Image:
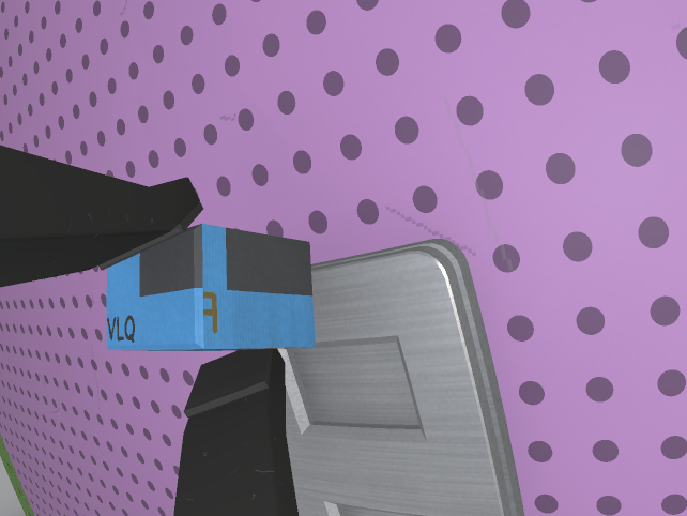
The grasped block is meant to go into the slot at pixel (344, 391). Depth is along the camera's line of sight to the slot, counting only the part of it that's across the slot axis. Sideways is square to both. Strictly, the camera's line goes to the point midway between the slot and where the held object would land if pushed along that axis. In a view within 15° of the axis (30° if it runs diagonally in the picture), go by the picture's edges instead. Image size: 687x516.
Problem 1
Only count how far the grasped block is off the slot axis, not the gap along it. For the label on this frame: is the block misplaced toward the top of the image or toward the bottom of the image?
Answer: Top
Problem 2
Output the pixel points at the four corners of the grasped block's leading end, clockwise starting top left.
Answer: (213,268), (309,248), (314,341), (215,346)
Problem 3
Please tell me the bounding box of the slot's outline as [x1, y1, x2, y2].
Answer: [281, 345, 416, 433]
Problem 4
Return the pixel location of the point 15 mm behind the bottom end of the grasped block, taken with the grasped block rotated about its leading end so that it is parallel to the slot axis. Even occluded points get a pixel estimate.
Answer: (200,327)
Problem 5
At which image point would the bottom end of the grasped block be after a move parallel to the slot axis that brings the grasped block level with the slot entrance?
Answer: (299,283)
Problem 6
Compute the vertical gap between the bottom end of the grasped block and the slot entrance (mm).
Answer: 12
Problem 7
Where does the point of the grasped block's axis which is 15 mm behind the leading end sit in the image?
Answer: (196,297)
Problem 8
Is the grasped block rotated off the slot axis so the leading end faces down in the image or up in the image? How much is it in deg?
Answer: 19° down
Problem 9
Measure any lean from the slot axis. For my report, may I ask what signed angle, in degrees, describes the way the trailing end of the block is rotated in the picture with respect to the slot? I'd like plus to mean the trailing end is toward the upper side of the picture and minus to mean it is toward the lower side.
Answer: +19°
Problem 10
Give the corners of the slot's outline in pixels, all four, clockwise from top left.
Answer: (281,352), (392,345), (416,433), (305,427)
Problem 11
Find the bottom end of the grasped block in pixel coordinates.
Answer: (259,301)
